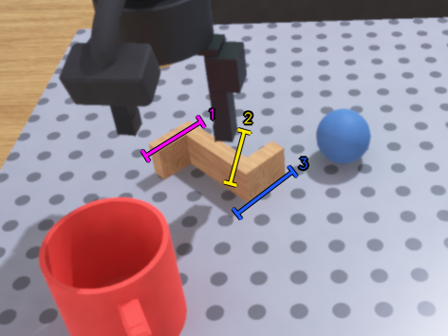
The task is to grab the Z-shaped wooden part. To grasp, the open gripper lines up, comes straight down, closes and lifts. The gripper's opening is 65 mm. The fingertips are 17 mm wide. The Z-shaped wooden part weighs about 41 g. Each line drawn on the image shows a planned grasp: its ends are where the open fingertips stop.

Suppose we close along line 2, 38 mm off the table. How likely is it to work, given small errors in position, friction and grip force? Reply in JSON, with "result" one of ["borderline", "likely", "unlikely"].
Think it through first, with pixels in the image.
Open fingertips: (230, 183) and (244, 131)
Way in: clear.
Between the pads: nothing. They close 5 mm short of it.
Answer: {"result": "unlikely"}
